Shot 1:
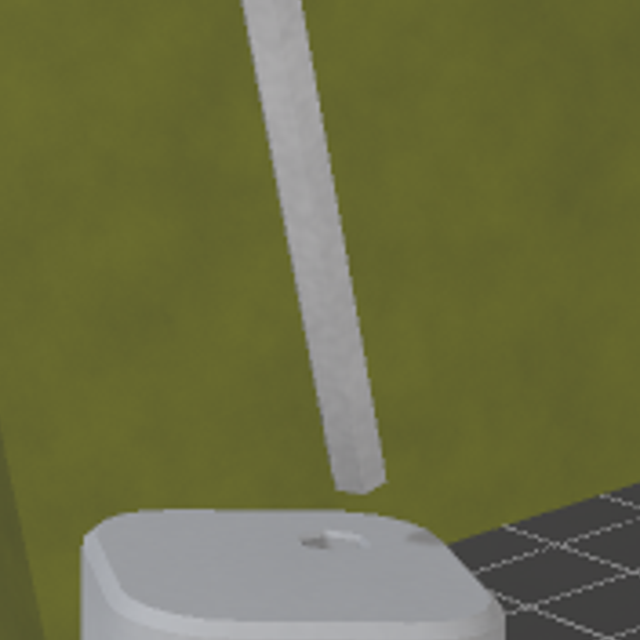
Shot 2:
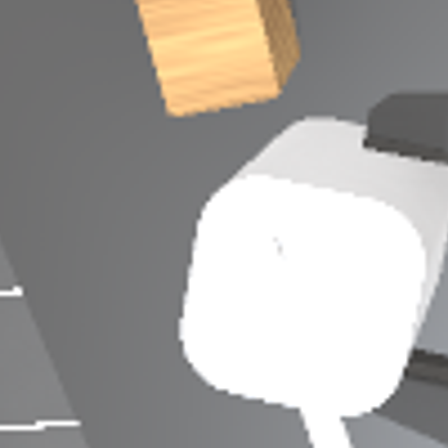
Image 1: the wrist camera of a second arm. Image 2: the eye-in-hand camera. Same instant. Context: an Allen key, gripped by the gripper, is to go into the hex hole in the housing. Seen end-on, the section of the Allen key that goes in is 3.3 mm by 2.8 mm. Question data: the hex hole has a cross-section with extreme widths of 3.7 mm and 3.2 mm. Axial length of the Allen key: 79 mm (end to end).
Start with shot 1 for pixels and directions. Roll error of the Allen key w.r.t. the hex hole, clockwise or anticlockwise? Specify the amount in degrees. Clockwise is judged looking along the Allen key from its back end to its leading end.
Can't tell exactly from this view: somewhere between 26 degrees clockwise and 4 degrees anticlockwise. I'd look again from closer, or from another side.
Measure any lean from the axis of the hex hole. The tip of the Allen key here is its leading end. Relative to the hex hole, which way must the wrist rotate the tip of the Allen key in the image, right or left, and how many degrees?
Left, 9 degrees
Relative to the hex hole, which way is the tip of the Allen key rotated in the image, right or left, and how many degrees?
Right, 9 degrees
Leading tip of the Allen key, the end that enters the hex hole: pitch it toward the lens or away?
Toward the lens
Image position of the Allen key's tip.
(359, 479)
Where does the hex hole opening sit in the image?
(333, 540)
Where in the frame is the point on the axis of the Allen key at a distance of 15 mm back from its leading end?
(320, 271)
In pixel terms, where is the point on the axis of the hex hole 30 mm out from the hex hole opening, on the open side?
(345, 30)
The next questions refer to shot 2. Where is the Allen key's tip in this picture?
(261, 246)
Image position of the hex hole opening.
(264, 252)
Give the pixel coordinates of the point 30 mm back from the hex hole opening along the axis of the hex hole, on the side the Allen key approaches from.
(206, 323)
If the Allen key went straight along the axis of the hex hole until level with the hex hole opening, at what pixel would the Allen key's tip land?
(267, 238)
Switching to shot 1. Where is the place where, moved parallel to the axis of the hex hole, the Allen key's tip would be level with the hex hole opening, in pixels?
(357, 540)
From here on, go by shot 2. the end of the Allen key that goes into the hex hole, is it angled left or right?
left
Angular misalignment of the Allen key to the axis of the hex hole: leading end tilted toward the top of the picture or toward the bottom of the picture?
up
